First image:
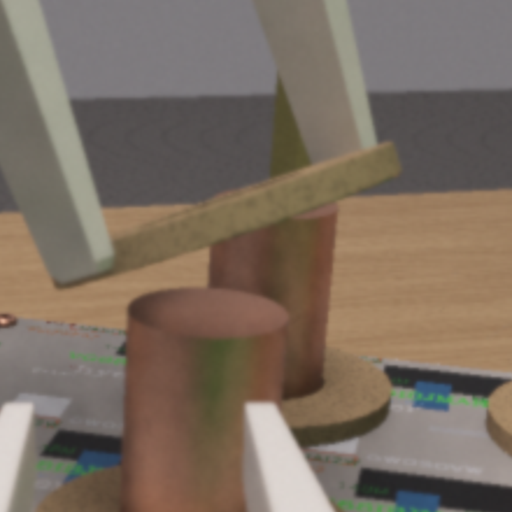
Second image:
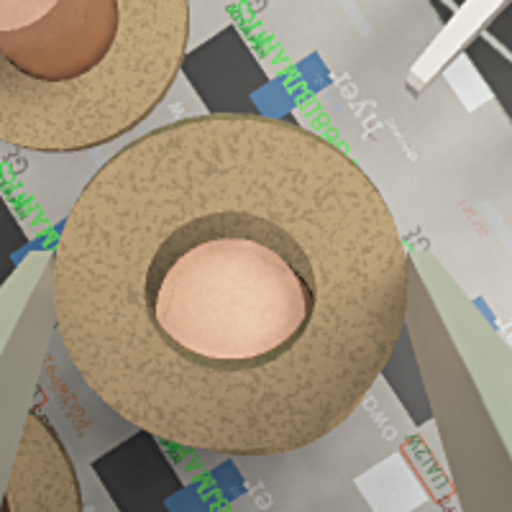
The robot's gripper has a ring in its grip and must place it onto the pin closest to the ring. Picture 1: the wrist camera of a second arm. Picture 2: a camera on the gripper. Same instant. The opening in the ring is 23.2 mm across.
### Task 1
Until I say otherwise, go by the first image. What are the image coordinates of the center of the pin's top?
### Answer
(207, 311)

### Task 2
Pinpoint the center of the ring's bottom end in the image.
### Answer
(226, 231)

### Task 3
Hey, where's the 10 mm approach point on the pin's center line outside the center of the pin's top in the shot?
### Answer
(212, 241)

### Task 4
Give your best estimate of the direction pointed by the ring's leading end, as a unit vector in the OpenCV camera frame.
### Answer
[0.32, 0.93, 0.16]

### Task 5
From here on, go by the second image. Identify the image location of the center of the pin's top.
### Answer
(230, 313)

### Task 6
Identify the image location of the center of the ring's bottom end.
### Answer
(230, 282)

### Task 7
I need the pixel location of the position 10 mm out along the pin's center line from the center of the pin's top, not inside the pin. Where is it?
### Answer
(222, 311)

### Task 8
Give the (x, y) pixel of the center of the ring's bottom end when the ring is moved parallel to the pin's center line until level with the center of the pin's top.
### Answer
(239, 287)

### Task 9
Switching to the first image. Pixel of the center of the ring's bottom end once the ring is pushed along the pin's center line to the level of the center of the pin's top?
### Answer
(221, 320)

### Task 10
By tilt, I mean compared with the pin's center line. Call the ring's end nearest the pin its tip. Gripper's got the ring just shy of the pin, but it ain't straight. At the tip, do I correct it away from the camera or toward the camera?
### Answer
Away

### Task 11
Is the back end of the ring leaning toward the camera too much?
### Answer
No

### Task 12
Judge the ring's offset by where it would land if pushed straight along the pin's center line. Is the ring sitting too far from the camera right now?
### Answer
No

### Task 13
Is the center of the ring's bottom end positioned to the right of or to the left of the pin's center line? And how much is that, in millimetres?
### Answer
1.9 mm right

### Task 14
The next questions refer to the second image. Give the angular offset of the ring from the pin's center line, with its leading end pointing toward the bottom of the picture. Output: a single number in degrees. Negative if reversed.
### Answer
-24
